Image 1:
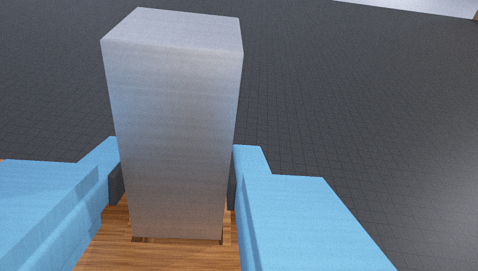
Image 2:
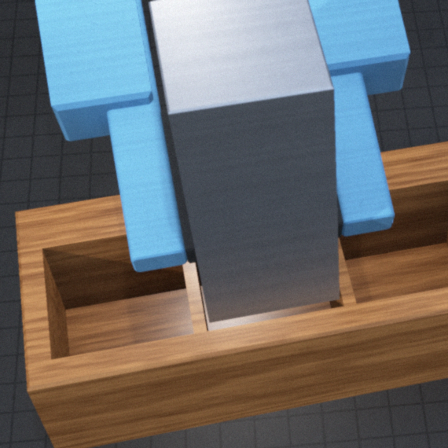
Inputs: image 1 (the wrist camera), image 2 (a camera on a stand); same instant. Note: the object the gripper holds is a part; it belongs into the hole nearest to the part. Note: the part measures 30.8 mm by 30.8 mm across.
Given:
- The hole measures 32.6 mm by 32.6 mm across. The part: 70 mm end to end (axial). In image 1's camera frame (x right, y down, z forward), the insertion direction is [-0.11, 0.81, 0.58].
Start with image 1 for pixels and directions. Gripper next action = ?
It's lined up and straight, so slide it straight in.
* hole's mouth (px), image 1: (182, 207)
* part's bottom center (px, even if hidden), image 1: (182, 205)
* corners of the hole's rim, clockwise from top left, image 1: (150, 177), (223, 181), (222, 245), (130, 242)
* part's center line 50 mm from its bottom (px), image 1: (182, 93)
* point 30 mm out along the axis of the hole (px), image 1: (182, 149)
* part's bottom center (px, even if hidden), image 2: (263, 260)
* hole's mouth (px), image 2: (264, 264)
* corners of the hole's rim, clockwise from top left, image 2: (188, 223), (317, 202), (344, 306), (207, 331)
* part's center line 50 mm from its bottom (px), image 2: (247, 115)
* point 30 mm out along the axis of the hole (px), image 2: (255, 183)
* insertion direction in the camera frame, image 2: [-0.02, 0.57, 0.82]
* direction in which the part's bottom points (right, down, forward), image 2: [-0.02, 0.57, 0.82]
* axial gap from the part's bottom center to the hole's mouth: 1.5 mm
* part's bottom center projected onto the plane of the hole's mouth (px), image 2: (264, 264)
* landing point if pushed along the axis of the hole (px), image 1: (182, 207)
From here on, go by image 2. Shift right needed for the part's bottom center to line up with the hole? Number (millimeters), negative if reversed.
0.0
